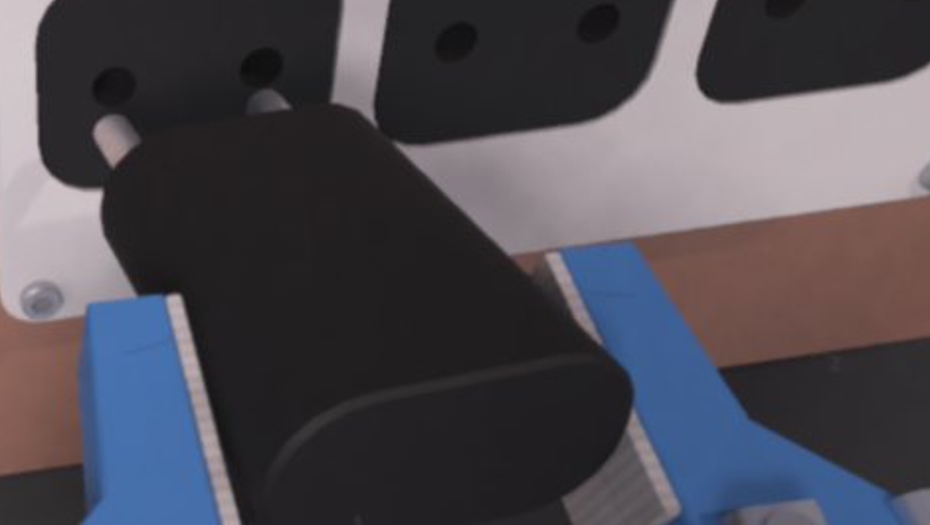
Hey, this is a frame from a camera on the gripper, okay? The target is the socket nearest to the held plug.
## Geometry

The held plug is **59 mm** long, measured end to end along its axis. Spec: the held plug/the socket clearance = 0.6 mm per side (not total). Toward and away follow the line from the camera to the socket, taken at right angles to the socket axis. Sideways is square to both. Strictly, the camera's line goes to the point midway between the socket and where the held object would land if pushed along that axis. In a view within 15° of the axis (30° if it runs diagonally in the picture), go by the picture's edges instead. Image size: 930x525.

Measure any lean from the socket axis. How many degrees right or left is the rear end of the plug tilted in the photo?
4° right.

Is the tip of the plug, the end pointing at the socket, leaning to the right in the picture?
No

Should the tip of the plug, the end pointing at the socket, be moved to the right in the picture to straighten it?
Yes

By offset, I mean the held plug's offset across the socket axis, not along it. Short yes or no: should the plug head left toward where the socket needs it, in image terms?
No

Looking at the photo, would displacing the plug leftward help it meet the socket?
No

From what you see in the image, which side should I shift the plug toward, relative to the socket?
The right
